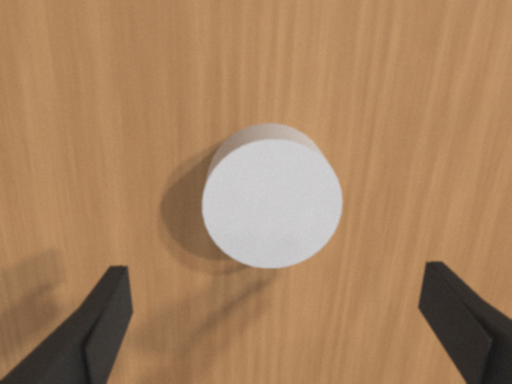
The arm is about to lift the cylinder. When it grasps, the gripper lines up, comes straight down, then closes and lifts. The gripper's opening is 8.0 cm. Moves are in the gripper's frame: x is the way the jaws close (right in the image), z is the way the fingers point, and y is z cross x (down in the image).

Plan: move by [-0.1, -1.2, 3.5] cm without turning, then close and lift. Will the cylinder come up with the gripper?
Yes

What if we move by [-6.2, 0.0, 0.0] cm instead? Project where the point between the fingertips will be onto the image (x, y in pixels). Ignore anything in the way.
[47, 290]
